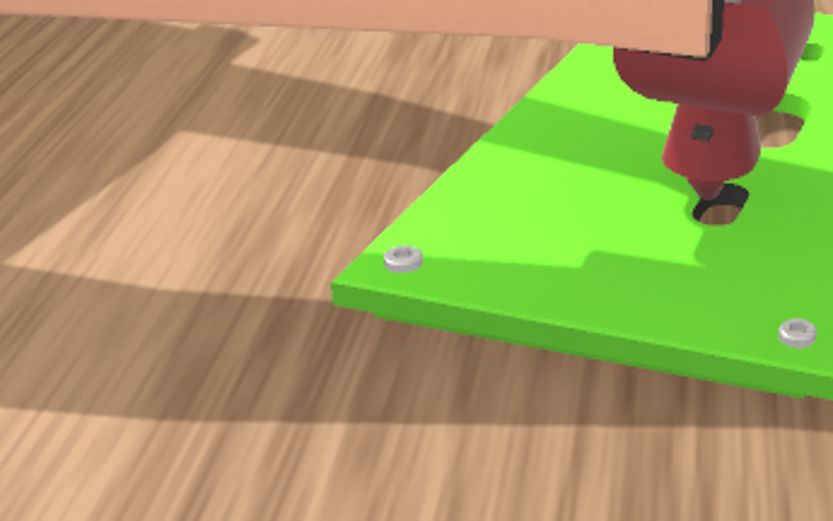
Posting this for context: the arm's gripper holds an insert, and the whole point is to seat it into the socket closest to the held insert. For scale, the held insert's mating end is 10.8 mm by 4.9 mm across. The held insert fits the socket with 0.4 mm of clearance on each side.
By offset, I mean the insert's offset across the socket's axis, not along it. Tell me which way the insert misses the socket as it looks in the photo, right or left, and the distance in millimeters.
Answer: Left, 1.5 millimeters
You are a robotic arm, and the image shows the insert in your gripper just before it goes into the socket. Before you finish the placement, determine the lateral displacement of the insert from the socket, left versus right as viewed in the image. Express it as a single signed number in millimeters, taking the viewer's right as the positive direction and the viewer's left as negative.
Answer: -1.5 mm
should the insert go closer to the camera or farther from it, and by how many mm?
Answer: closer to the camera, 2.1 mm
